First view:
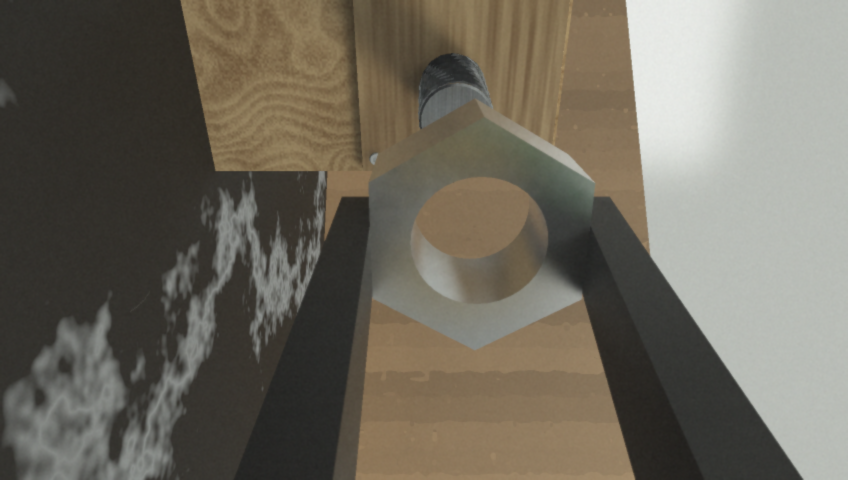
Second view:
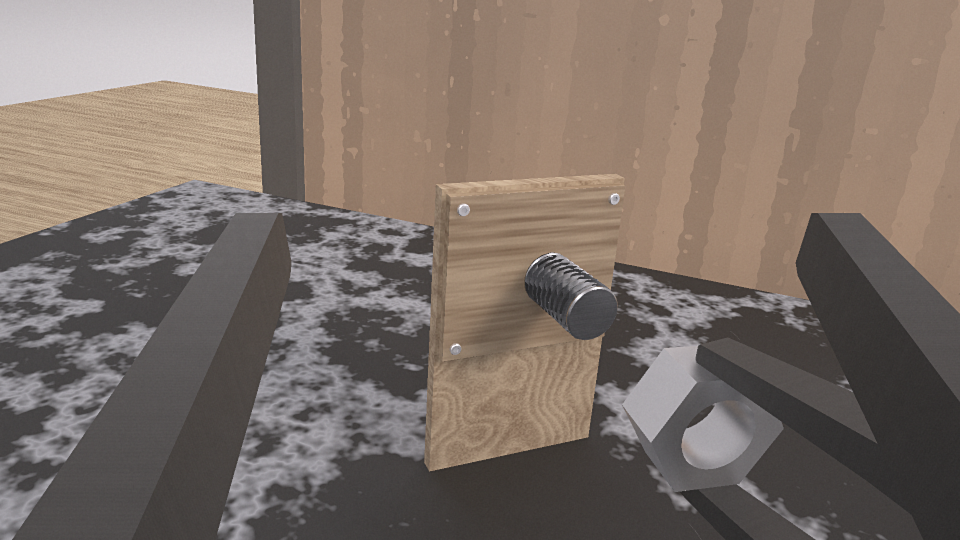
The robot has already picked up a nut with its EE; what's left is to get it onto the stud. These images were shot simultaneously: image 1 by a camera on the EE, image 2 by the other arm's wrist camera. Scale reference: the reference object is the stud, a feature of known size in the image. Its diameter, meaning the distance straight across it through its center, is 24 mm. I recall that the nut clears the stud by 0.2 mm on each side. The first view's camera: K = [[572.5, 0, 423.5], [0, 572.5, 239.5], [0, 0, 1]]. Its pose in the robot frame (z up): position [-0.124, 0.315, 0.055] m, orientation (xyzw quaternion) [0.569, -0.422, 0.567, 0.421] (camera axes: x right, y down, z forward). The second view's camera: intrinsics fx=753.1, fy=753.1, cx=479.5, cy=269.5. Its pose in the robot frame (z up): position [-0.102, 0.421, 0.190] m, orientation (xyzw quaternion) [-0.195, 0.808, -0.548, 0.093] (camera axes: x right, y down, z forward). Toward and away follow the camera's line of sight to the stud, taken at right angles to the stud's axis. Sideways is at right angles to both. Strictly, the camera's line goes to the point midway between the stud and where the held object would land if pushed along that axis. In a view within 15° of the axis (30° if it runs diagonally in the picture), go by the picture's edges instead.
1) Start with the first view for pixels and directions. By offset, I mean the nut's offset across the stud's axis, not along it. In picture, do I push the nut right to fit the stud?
No
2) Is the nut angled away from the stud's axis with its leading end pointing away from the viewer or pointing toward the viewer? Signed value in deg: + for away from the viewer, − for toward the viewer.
8.8
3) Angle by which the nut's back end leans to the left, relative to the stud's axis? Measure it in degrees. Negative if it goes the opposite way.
-1.2
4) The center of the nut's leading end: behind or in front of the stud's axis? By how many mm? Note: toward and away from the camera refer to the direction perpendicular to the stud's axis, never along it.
In front, 3.6 mm
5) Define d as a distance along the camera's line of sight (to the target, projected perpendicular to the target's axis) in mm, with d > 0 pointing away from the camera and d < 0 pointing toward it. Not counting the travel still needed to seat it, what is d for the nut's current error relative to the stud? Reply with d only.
-3.6
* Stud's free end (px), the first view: [456, 121]
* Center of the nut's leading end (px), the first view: [471, 205]
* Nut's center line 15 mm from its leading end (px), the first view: [476, 232]
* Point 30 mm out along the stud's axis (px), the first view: [462, 160]
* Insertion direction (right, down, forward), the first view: [0.00, -0.52, 0.85]
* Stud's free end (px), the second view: [593, 314]
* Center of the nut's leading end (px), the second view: [685, 398]
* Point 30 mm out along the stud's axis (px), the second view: [637, 350]
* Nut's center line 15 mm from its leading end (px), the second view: [709, 425]
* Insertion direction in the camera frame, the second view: [-0.40, -0.37, 0.84]
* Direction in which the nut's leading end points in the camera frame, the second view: [-0.25, -0.39, 0.89]
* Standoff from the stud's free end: 62.3 mm
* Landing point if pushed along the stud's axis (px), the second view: [585, 315]
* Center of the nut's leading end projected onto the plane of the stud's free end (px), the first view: [457, 109]
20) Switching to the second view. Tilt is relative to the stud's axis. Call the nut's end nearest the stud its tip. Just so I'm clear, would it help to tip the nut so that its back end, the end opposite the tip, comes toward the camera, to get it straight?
No
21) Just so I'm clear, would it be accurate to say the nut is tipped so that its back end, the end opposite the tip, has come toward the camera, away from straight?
Yes
